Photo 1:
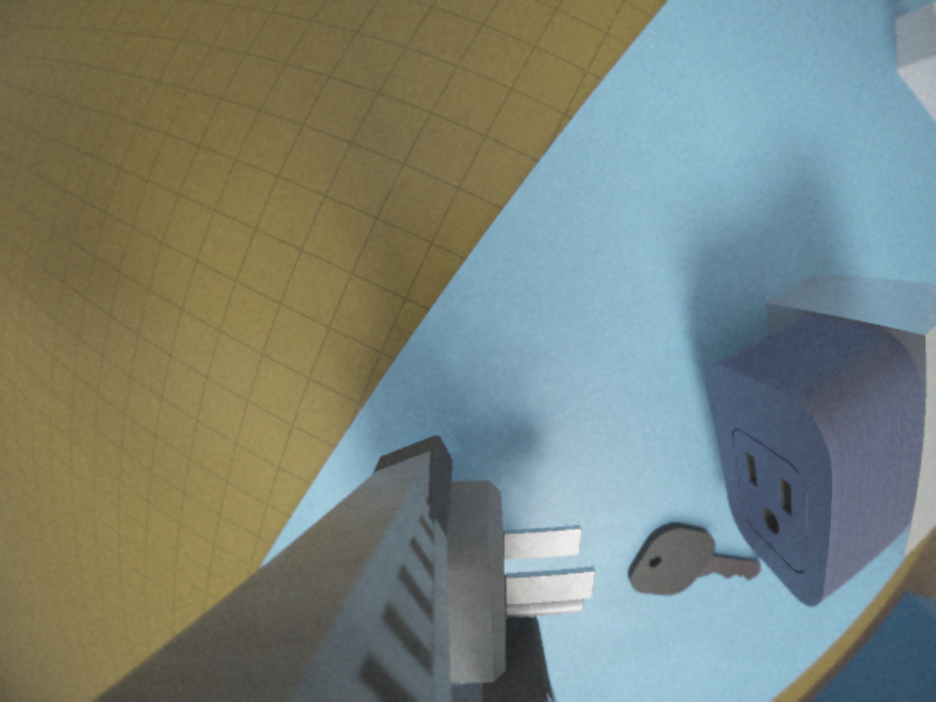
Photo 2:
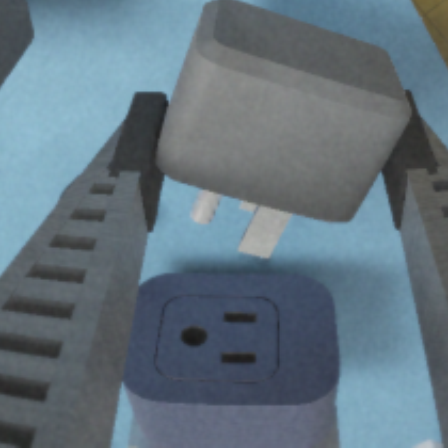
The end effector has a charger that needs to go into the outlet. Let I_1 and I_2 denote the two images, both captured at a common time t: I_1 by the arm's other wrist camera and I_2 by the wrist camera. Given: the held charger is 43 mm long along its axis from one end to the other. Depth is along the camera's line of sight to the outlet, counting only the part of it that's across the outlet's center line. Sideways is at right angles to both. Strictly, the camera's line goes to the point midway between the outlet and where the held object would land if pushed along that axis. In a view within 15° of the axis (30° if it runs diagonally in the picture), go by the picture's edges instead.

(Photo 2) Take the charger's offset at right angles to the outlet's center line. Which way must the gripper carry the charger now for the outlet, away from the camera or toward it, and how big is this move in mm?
Away from the camera, 1 mm.

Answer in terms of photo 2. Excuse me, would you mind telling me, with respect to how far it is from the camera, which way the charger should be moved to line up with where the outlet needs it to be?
Farther from the camera

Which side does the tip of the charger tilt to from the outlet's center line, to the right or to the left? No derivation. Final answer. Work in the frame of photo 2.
Left

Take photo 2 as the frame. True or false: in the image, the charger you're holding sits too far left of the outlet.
False

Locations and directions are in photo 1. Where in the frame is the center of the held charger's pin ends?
[584, 579]

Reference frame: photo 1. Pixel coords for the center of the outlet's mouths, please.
[769, 501]

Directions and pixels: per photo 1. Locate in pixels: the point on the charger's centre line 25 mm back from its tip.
[452, 586]

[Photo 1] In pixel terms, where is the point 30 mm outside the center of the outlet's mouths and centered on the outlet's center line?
[644, 570]

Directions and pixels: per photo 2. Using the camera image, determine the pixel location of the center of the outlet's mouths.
[218, 336]

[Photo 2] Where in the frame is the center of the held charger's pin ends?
[228, 225]

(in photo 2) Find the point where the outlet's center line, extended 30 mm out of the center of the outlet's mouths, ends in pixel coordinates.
[209, 260]

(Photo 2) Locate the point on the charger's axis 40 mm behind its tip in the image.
[302, 63]

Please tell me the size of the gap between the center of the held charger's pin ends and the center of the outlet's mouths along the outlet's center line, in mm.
41 mm

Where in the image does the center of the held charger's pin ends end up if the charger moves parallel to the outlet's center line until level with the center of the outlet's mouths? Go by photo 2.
[237, 337]

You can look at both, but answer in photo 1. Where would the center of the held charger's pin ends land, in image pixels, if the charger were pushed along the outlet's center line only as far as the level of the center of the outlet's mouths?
[768, 484]

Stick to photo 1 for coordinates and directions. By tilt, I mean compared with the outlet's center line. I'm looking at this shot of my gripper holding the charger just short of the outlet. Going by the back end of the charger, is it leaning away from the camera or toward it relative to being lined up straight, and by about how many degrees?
Toward the camera, 13.5°

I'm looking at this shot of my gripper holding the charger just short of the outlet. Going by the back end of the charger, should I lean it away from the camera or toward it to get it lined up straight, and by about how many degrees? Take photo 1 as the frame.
Away from the camera, 13.5°
